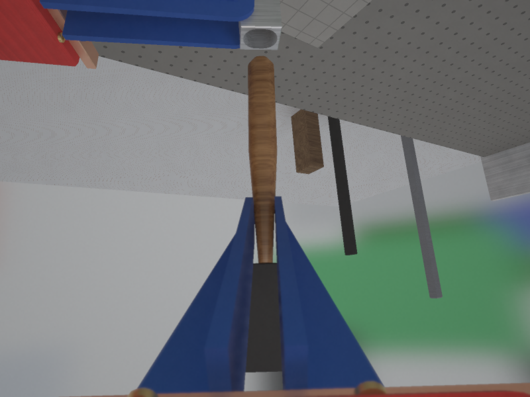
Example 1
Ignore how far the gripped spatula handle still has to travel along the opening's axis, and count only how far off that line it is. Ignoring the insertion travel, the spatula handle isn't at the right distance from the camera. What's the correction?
Bring it closer to the camera.

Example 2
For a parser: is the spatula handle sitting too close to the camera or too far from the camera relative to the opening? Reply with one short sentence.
It is too far from the camera.

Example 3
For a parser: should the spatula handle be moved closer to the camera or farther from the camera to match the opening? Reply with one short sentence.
It should be moved closer to the camera.

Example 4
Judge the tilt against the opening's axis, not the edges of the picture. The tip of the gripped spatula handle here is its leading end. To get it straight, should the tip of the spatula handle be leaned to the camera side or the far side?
Lean it 5° to the camera side.

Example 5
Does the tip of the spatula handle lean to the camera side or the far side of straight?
It leans to the far side, by 5°.

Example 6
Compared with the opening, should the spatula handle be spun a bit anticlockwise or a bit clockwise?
clockwise

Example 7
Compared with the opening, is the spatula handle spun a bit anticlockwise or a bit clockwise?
anticlockwise

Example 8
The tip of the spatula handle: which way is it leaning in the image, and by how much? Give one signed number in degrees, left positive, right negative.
-2°

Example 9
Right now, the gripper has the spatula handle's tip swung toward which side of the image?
Right

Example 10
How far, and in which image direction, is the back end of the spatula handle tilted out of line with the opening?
2° to the left
